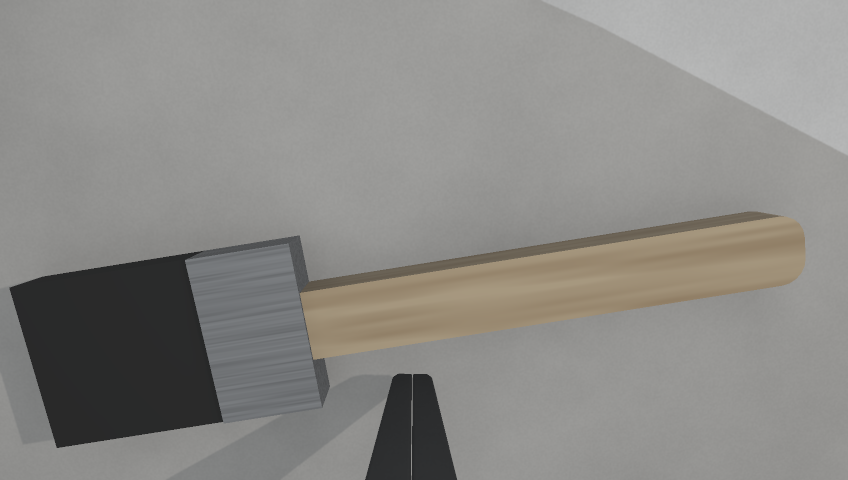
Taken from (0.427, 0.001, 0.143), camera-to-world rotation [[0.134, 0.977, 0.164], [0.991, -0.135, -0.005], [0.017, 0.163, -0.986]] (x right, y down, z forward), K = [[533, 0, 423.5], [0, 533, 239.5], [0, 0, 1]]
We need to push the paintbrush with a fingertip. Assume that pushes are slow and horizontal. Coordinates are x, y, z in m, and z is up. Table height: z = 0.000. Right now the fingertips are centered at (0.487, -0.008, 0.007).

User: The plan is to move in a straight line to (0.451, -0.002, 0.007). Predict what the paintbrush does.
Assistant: It slides, and turns counterclockwise by about 15° (seen from above).

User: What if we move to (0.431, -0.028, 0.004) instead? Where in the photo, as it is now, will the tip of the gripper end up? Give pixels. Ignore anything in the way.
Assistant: (303, 183)

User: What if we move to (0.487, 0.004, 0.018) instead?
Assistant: (458, 392)
